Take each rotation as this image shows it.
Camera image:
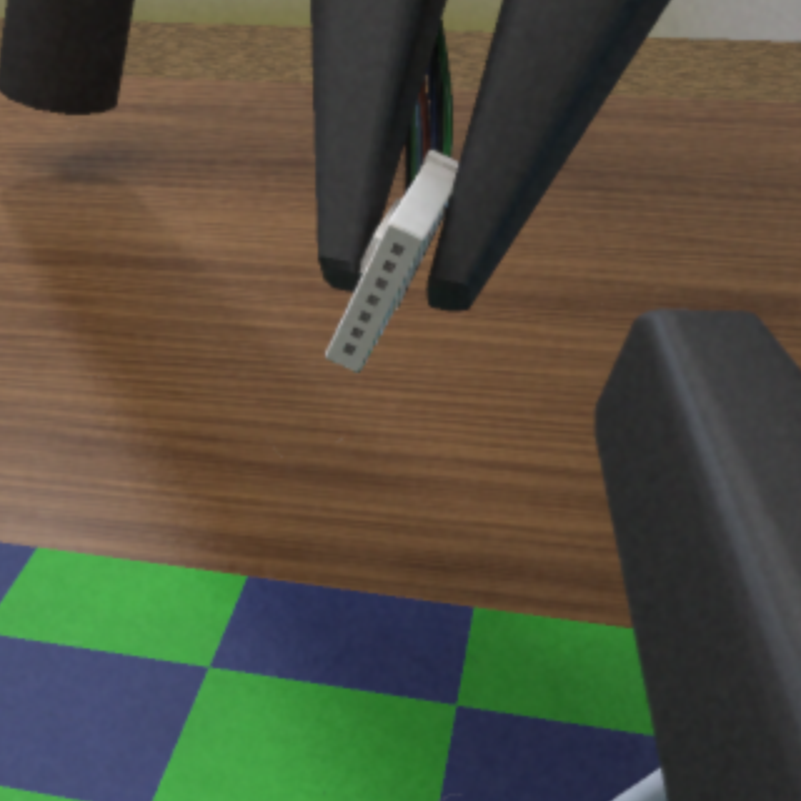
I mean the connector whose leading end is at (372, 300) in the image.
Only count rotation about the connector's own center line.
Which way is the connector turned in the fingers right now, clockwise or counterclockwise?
Clockwise

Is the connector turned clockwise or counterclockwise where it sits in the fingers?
Clockwise
